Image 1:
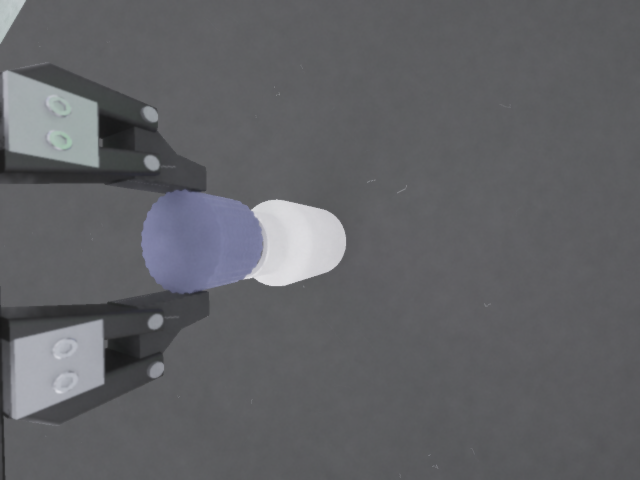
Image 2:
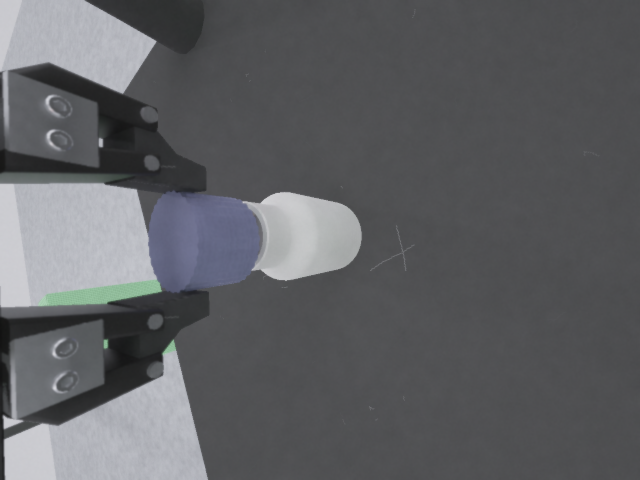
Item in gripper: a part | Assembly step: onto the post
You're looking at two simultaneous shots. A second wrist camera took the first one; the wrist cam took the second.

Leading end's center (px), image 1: [226, 241]
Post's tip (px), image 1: [239, 244]
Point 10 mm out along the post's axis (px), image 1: [225, 245]
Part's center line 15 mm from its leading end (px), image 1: [203, 241]
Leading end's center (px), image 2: [231, 240]
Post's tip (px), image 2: [241, 236]
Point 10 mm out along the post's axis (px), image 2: [225, 236]
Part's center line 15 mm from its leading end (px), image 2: [200, 241]
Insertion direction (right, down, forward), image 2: [0.53, -0.01, 0.85]
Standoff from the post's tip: 8 mm
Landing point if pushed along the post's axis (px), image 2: [243, 240]
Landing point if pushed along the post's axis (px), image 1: [237, 240]
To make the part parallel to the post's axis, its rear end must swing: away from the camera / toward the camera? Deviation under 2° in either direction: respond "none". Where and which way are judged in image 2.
Toward
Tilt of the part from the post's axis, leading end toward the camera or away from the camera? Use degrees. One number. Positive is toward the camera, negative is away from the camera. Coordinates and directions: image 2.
4
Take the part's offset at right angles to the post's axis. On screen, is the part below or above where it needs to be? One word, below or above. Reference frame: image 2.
below
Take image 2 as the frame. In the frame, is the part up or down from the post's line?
It's down from the line in the frame.
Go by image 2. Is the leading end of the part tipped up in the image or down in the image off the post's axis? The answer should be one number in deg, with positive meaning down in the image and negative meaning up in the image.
0
